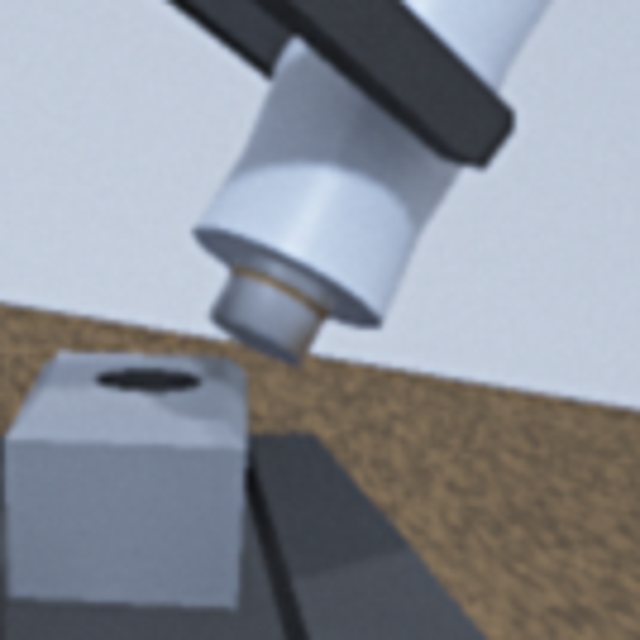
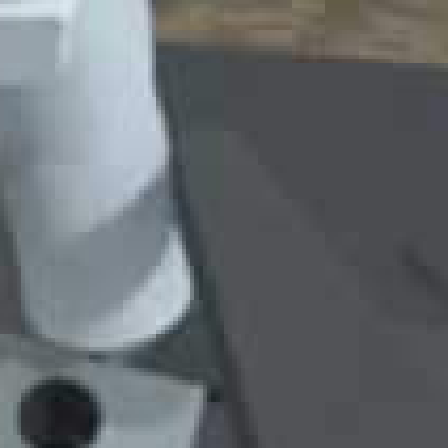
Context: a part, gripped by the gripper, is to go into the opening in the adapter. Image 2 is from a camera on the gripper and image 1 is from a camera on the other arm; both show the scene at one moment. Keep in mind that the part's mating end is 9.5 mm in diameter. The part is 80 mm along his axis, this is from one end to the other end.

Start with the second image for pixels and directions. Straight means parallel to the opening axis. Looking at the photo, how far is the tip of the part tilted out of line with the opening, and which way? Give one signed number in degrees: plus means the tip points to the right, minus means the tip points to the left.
16°
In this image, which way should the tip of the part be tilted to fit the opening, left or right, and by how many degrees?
Left, 16 degrees
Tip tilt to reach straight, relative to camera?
28° away from the camera.
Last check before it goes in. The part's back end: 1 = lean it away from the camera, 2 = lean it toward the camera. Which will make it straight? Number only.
2
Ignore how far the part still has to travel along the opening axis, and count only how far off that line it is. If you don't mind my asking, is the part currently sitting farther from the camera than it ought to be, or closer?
farther
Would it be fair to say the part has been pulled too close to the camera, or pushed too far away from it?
pushed
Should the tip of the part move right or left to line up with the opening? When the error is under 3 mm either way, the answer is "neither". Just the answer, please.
Left
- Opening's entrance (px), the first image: (148, 380)
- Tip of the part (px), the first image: (254, 341)
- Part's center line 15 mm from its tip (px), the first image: (334, 186)
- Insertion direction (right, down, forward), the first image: [-0.01, 0.93, 0.38]
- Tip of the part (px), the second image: (116, 338)
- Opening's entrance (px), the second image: (59, 417)
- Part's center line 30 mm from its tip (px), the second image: (71, 110)
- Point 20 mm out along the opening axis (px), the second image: (65, 353)
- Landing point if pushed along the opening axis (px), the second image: (113, 353)
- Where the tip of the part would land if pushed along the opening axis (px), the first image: (250, 394)
